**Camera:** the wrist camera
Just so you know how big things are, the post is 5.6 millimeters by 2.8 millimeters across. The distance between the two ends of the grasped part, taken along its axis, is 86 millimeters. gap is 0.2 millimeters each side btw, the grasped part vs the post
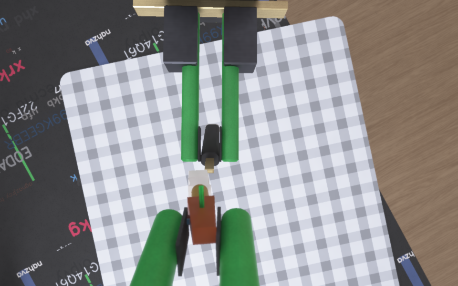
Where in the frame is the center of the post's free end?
x=209, y=171
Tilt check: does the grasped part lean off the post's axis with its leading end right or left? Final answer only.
left
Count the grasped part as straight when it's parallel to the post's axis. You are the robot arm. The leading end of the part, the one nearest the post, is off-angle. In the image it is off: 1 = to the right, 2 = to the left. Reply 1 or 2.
2
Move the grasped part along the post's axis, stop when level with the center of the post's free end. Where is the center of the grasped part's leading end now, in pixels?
x=198, y=173
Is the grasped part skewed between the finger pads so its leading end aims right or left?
left
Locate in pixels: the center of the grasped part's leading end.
x=198, y=176
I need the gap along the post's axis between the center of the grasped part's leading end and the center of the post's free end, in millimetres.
5.7 mm
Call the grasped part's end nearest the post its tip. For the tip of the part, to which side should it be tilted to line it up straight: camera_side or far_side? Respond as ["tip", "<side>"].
["tip", "camera_side"]
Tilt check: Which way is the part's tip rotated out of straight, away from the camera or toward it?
The tip is rotated 11° away from the camera.
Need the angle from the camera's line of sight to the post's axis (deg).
22°
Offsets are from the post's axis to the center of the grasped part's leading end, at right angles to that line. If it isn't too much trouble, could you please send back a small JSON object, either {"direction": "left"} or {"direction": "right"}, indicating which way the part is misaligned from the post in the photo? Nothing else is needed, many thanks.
{"direction": "left"}
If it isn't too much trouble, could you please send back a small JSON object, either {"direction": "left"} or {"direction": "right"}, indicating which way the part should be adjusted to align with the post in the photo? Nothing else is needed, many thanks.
{"direction": "right"}
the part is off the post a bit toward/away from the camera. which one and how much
away, 1.9 mm
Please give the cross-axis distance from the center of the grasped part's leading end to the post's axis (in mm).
6.4 mm
